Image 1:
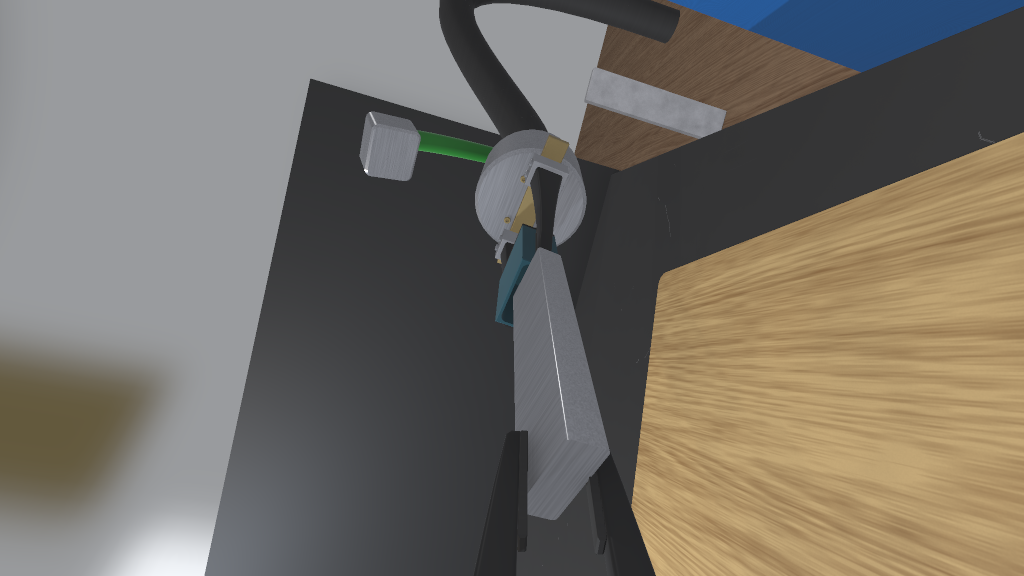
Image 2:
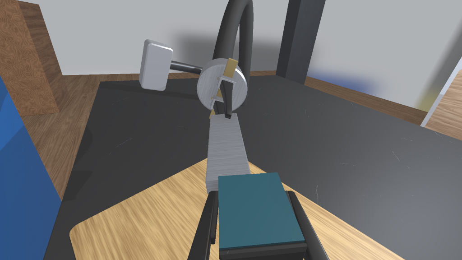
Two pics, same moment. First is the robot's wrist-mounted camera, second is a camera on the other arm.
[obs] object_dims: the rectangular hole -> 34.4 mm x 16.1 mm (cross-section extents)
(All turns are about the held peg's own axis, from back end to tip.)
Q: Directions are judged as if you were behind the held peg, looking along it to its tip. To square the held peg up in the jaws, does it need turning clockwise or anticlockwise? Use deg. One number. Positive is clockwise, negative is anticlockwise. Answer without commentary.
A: -23
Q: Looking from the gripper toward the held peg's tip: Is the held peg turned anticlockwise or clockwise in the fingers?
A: Clockwise
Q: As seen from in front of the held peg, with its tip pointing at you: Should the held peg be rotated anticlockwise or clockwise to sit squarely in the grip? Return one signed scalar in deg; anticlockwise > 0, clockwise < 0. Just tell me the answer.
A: -23
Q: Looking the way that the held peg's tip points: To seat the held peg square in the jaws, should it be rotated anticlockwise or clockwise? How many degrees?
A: 23° anticlockwise
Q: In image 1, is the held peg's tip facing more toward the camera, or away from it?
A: Away
